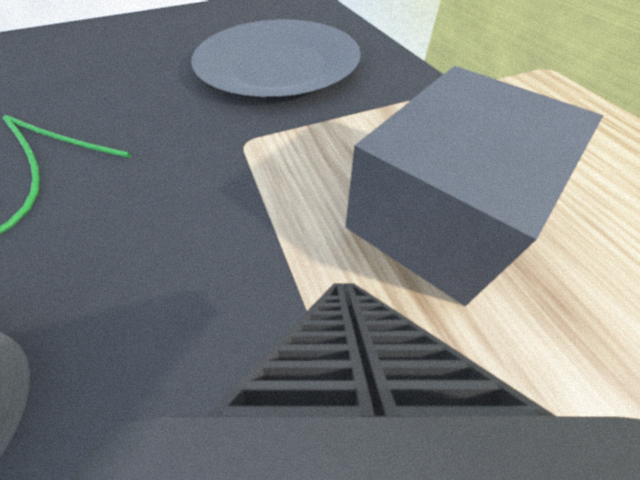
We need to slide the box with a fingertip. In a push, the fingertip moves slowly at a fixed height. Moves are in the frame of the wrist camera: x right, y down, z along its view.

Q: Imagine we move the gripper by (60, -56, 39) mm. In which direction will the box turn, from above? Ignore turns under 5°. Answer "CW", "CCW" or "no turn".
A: no turn
